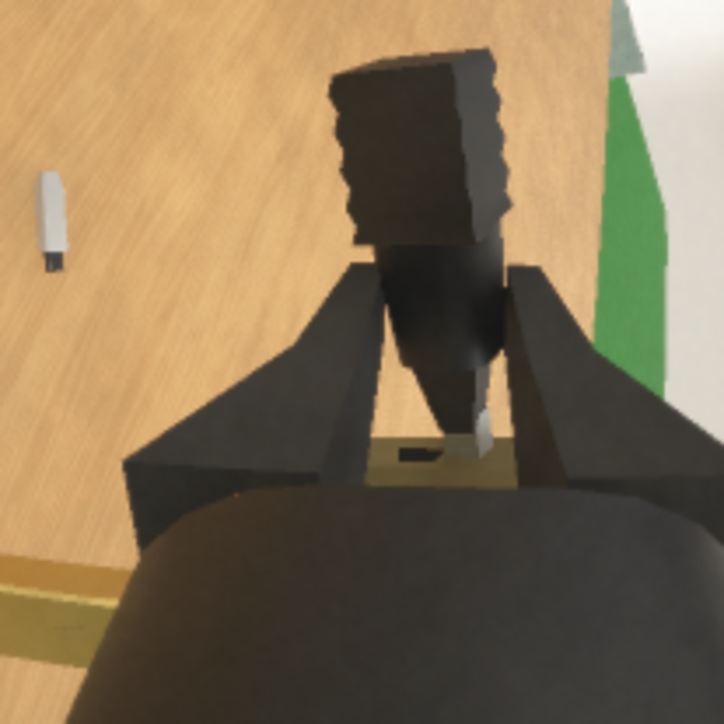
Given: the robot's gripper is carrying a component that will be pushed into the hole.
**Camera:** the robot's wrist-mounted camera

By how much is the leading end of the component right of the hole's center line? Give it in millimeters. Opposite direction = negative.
9
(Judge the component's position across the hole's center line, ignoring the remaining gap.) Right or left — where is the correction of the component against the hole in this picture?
Left
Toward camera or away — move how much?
3 mm away from the camera.
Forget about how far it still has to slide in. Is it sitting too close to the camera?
Yes
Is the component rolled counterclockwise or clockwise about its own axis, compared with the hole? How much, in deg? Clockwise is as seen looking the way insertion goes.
Hard to tell from this view: somewhere between 14.0° clockwise and 19.0° counterclockwise. I'd look again from closer, or from another side.
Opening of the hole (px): (419, 455)
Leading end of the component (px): (466, 451)
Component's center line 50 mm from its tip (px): (433, 209)
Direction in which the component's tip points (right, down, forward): [0.13, 0.94, 0.31]
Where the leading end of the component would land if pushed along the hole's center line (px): (467, 456)
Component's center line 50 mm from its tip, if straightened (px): (433, 209)
